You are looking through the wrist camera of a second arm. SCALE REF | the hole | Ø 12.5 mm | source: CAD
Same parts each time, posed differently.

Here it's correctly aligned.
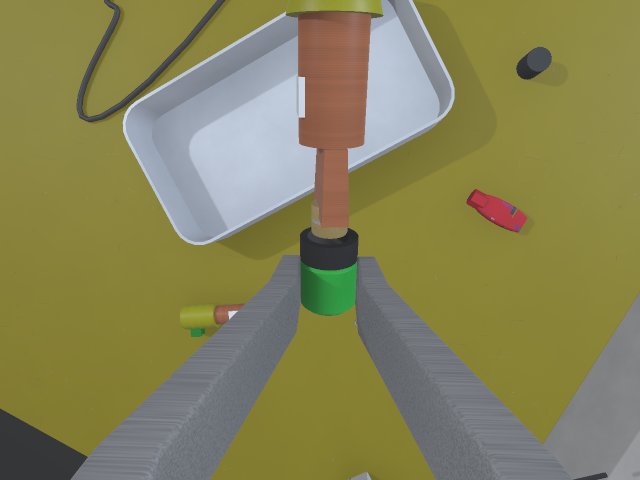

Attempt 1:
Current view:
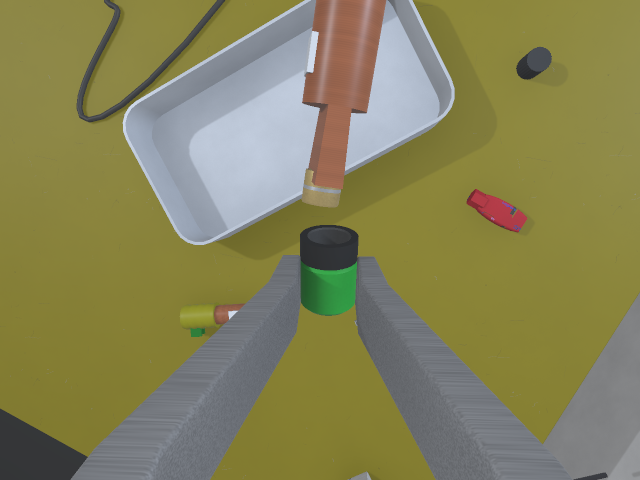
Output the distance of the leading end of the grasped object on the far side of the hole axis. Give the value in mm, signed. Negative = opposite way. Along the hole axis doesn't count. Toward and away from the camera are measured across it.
-1.4
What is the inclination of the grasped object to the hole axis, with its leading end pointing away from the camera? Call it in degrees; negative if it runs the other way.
-10.5
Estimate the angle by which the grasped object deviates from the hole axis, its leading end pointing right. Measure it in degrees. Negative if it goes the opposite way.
-7.9
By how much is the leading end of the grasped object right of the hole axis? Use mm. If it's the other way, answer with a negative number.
-3.0
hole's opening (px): [329, 235]

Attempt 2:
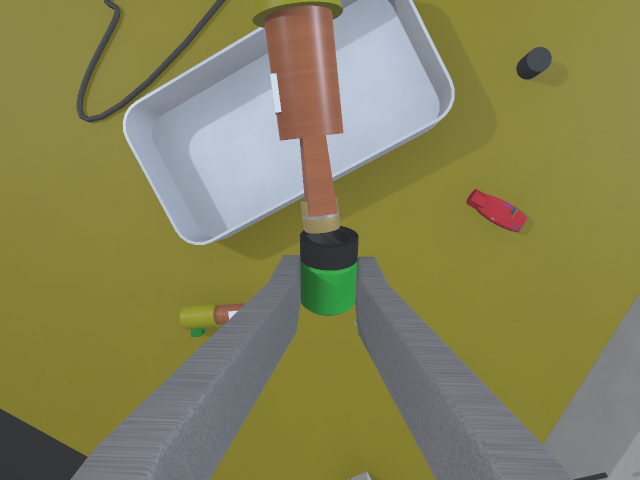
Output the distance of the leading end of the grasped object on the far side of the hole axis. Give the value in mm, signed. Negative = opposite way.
-1.5
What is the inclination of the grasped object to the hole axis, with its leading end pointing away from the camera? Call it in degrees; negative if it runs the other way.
-9.6
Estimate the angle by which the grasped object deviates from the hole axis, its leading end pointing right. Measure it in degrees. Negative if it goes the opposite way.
7.4
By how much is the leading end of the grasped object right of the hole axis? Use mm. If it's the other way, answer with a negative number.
-2.2
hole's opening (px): [329, 235]

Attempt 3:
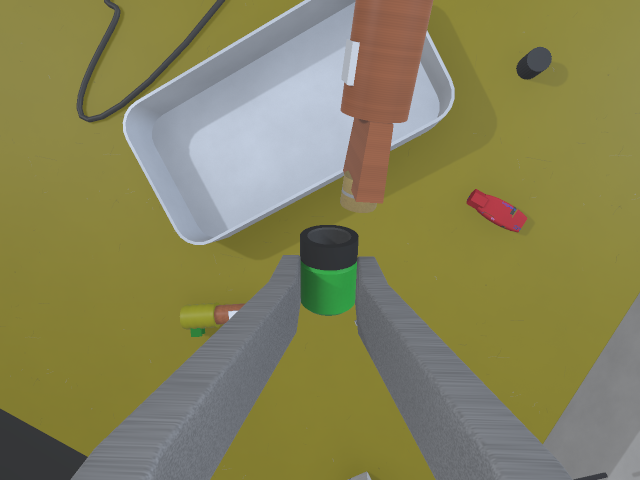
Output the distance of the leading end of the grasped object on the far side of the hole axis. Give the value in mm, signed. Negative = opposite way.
2.2
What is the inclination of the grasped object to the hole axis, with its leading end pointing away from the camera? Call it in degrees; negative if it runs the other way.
4.6
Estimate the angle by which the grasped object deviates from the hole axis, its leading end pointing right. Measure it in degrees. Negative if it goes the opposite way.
-6.3
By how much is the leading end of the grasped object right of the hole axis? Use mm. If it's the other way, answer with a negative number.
8.3
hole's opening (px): [329, 235]

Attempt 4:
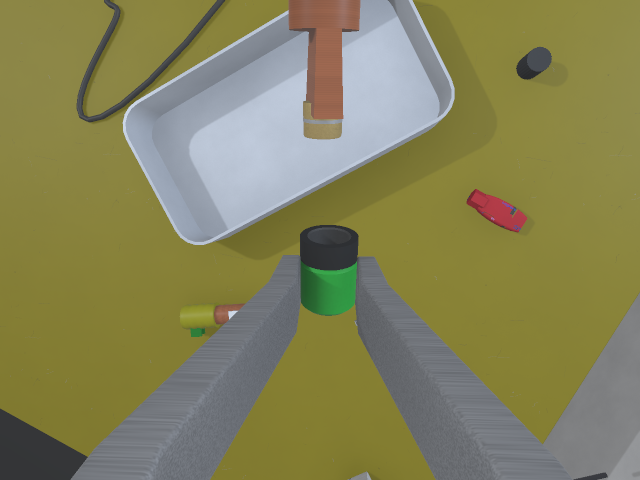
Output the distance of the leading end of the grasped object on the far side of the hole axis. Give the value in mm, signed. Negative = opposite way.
3.6
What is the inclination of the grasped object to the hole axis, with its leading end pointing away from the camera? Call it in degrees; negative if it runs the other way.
0.0
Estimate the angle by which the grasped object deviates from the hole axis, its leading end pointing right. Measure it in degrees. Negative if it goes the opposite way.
0.0
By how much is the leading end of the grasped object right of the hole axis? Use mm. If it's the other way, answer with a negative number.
-2.6
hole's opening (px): [329, 235]

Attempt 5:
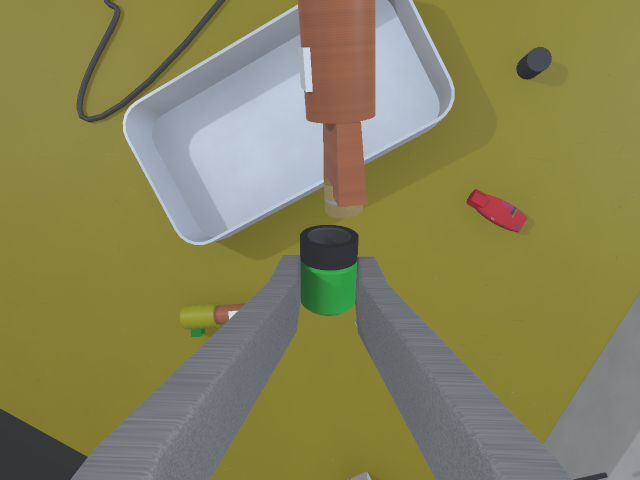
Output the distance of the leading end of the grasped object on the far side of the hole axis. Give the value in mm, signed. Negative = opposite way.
-2.2
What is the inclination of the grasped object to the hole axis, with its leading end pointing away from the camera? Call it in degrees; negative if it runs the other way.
3.1
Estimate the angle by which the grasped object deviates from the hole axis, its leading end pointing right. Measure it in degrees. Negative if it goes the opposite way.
4.0
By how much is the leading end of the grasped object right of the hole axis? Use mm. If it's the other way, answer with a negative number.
4.2
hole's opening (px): [329, 235]

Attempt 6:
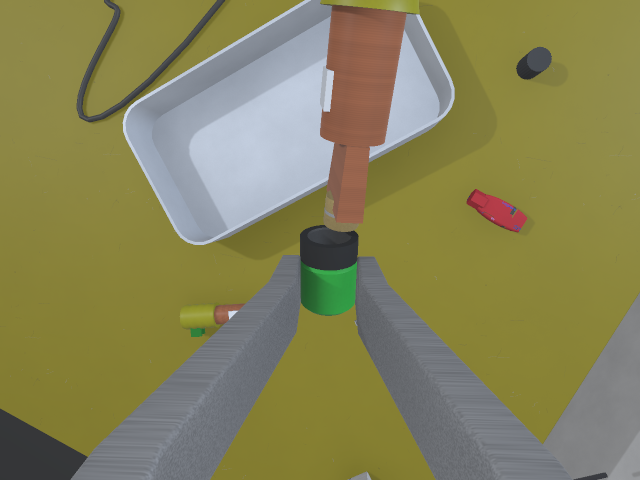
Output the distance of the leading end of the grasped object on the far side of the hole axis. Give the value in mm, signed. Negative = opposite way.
2.6
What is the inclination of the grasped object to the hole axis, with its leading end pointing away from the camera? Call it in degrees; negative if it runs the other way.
4.4
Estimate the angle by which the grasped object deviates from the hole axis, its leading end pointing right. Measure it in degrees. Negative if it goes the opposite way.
-4.9
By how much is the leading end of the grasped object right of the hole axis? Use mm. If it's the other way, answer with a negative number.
3.4
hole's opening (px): [329, 235]

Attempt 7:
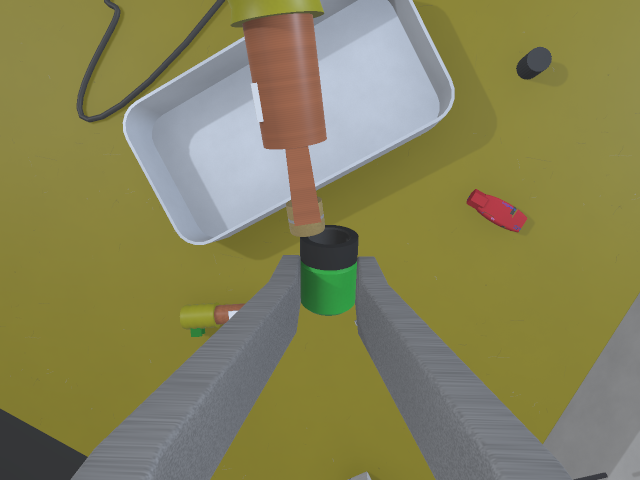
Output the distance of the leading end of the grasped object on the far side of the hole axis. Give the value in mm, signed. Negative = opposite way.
1.9
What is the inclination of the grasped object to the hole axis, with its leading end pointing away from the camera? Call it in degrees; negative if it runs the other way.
-1.2
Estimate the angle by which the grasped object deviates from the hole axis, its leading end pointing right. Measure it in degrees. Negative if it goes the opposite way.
7.7
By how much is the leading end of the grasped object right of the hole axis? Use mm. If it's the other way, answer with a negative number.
-6.6
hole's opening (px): [329, 235]
